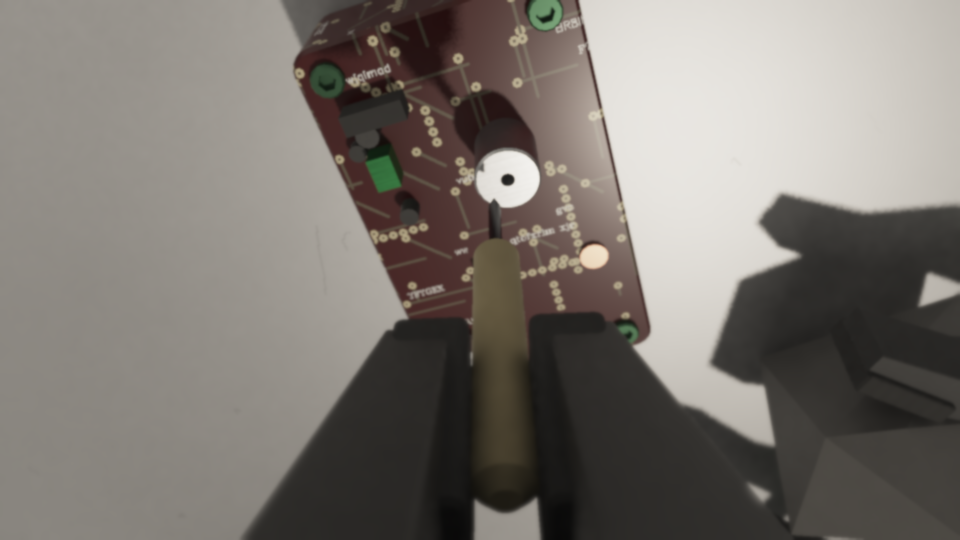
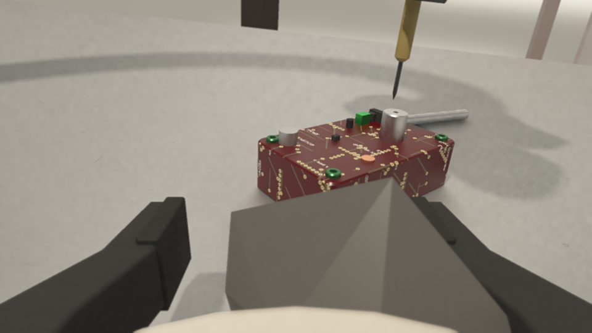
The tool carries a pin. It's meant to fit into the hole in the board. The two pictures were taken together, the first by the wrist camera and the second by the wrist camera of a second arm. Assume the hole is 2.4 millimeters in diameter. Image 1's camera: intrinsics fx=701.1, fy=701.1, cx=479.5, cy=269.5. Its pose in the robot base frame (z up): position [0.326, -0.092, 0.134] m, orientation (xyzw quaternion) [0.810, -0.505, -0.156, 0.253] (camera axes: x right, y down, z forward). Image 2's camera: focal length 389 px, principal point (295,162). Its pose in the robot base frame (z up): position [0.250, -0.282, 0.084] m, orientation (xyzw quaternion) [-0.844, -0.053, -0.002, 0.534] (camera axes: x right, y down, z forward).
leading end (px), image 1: (494,198)
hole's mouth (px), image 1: (507,179)
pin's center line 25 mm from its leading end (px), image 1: (497,289)
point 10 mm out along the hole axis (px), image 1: (510,211)
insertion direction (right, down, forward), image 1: [0.00, -0.57, 0.82]
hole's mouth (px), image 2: (395,112)
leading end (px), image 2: (393,99)
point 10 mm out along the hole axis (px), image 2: (399,89)
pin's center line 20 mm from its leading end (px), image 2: (403,51)
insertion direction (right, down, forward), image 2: [-0.06, 0.90, 0.43]
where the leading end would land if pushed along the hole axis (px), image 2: (391,110)
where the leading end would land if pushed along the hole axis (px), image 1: (493,183)

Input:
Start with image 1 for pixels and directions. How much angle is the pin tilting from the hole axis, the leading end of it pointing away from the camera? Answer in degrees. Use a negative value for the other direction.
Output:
+2

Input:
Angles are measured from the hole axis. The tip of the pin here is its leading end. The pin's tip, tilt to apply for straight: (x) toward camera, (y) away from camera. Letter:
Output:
x

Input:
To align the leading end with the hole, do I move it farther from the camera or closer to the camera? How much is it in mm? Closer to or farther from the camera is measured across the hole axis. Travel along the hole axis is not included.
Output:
0.5 mm closer

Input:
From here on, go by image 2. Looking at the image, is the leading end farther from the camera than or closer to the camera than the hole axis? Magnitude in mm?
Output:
1.4 mm farther
